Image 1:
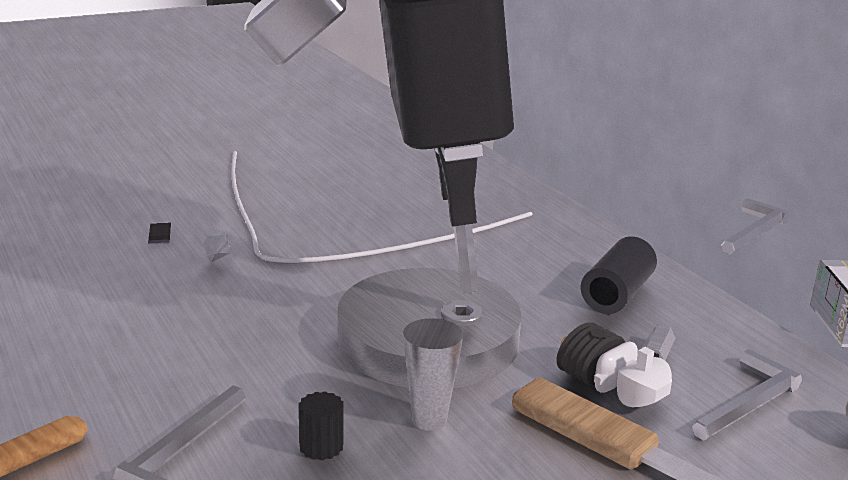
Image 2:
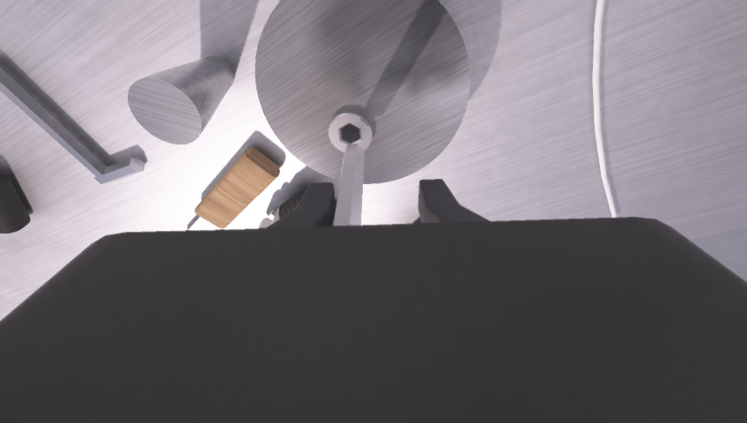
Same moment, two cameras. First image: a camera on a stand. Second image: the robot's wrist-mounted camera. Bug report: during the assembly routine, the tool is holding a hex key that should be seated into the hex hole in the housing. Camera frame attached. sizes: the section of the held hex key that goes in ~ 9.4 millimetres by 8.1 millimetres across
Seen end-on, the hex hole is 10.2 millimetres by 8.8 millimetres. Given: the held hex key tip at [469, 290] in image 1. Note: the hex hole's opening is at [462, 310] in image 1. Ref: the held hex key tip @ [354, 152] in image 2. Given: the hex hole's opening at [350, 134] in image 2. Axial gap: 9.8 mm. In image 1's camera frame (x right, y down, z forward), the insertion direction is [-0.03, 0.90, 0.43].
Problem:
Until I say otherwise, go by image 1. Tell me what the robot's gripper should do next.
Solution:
Tilt the hex key's back end 9° right and 2° toward the camera, pivoting on its tip. Roll it 21° counterclockwise, as seen from its back end. Shift the hex key 3 mm left and 3 mm toward the camera. Then push it straight in.

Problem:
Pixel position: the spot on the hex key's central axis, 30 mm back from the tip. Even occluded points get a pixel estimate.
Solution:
[463, 233]

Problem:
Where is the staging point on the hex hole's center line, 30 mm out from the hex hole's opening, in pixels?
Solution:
[465, 255]

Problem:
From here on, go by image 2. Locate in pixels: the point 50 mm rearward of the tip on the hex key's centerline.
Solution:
[347, 214]

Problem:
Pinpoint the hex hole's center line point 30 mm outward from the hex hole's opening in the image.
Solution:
[341, 171]

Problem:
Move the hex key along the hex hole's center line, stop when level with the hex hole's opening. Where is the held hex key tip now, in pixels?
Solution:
[356, 141]

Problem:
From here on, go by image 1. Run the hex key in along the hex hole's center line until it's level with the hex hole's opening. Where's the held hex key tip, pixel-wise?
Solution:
[468, 307]

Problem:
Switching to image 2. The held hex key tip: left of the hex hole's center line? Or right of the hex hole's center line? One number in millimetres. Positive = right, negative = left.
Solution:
3
